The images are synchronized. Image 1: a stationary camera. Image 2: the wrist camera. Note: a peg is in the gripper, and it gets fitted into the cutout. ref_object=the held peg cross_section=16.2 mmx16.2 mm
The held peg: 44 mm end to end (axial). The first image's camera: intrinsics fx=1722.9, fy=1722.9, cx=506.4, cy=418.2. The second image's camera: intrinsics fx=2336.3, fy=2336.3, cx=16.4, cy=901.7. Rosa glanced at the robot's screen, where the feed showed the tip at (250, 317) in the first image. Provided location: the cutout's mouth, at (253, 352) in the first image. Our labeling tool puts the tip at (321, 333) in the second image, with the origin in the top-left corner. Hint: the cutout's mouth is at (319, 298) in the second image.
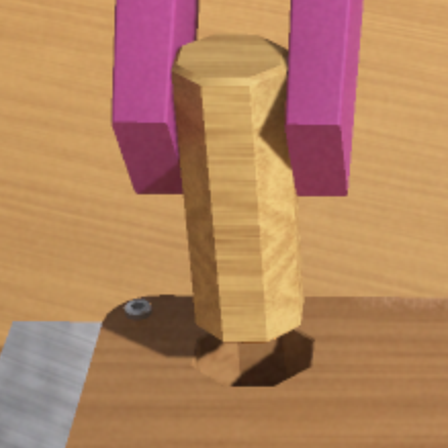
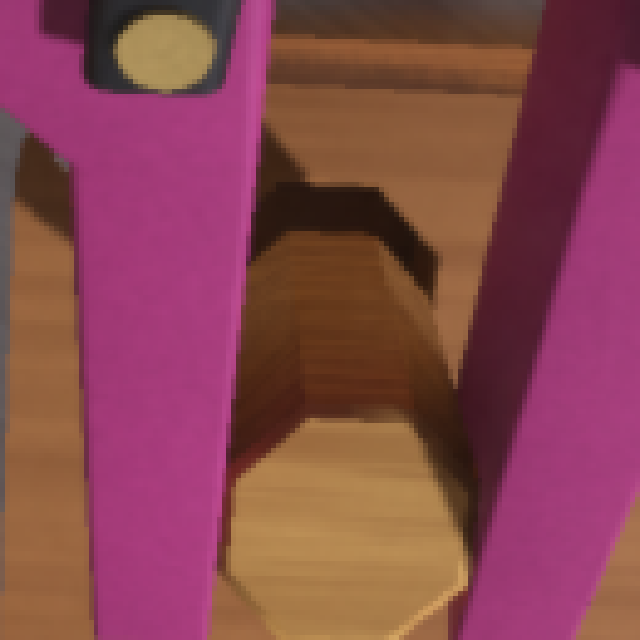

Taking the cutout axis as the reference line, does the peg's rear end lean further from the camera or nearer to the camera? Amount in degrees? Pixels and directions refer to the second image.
0°
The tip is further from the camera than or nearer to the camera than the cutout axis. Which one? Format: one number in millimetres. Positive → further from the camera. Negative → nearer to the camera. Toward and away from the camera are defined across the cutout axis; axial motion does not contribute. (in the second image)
+0.8
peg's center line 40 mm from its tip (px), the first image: (233, 83)
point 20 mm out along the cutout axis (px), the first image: (245, 244)
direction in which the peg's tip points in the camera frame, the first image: [-0.03, 0.80, 0.60]
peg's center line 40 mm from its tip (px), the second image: (343, 509)
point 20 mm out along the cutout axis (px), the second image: (328, 371)
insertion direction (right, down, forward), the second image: [0.08, -0.50, 0.86]
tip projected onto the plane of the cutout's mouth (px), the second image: (318, 308)
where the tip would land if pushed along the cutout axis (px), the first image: (253, 355)
